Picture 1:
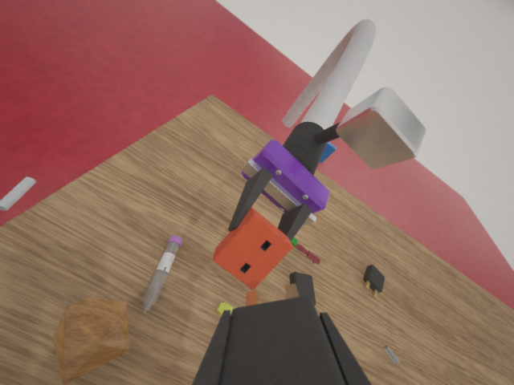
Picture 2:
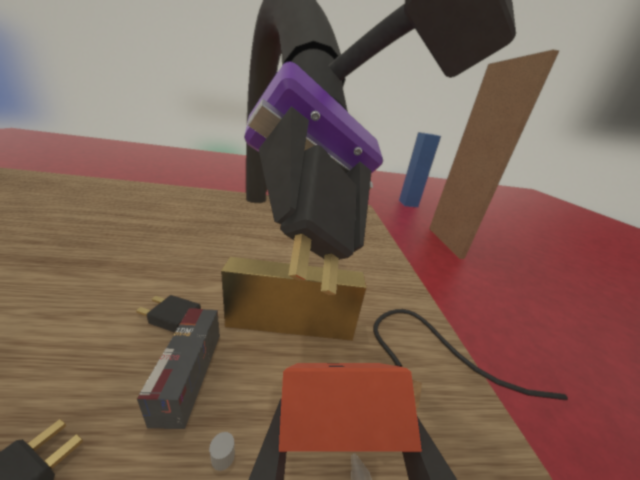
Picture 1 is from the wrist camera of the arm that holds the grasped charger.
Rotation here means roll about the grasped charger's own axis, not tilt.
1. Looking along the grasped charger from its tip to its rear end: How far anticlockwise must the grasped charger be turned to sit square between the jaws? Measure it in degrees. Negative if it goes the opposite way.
+12
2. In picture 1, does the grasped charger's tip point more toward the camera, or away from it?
away
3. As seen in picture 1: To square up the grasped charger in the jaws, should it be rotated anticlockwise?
no
